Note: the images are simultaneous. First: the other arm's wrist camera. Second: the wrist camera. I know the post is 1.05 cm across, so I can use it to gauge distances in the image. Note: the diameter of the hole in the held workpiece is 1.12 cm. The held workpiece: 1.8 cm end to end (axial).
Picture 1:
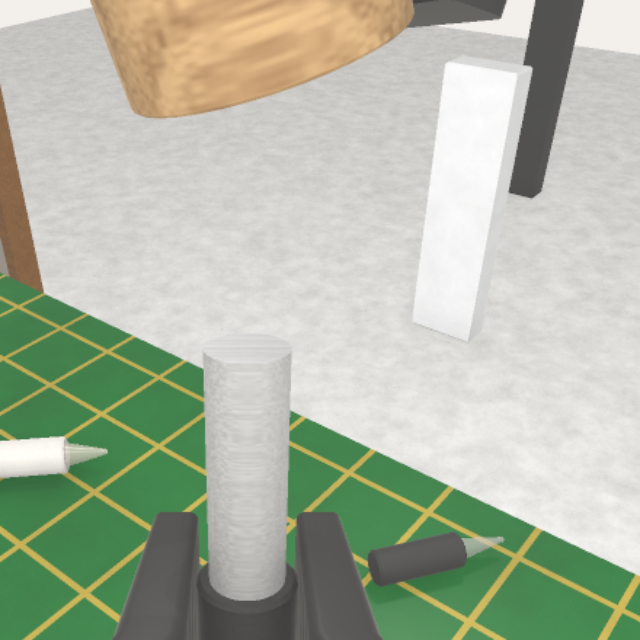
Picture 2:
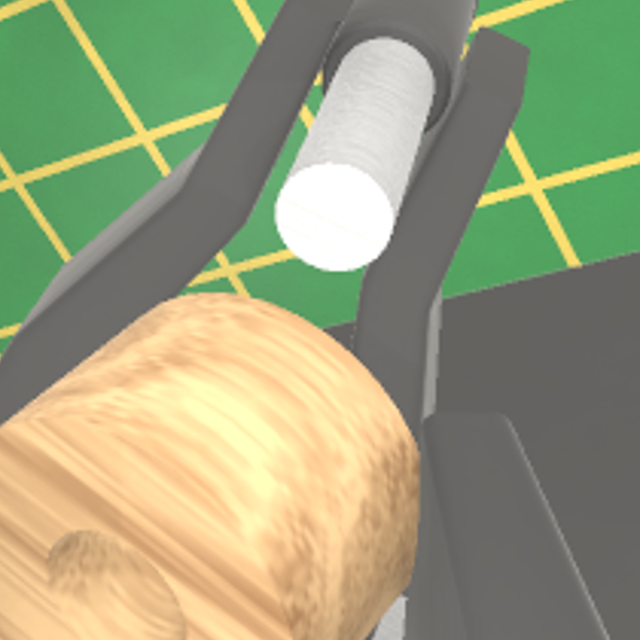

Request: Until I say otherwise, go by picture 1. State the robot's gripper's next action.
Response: Swing the held workpiece's rear end 17 degrees to the right and 10 degrees away from the viewer, pivoting on its leading end. Shift the held workpiece 2 mm to the left and 5 mm away from the viewer. Then push it straight on.
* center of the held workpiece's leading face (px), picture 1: (268, 60)
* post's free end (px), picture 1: (247, 347)
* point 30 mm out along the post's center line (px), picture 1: (247, 64)
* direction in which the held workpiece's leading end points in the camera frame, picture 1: [0.30, 0.77, 0.57]
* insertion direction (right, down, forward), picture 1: [0.00, 0.89, 0.45]
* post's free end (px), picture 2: (333, 218)
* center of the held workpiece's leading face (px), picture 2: (263, 459)
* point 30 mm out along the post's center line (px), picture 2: (265, 394)
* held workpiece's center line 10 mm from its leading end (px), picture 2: (187, 533)
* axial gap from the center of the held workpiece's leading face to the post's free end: 31 mm
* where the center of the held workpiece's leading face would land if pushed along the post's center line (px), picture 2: (331, 270)
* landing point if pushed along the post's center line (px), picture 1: (264, 362)
